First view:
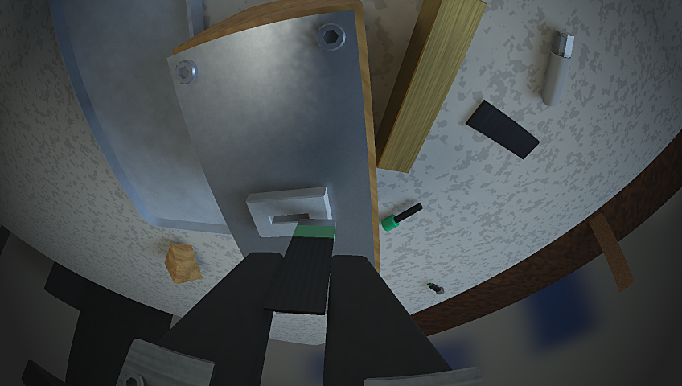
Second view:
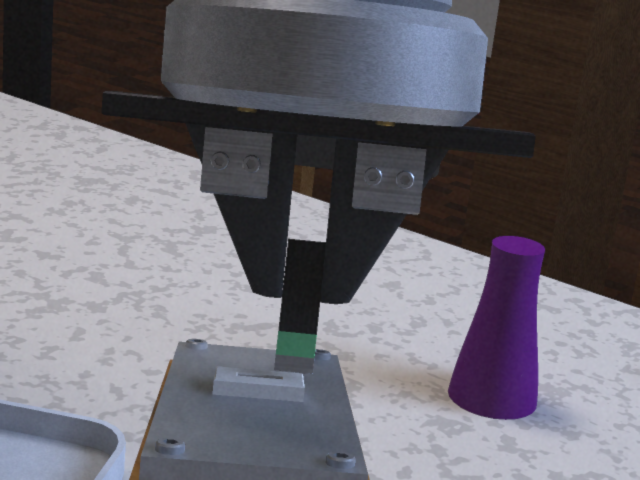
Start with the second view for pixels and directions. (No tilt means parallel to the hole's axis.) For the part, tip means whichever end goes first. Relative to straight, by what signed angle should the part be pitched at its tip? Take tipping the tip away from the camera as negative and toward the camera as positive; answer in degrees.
-15.1°
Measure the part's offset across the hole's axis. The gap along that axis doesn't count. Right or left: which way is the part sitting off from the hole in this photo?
right
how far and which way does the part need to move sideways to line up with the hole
8 mm left
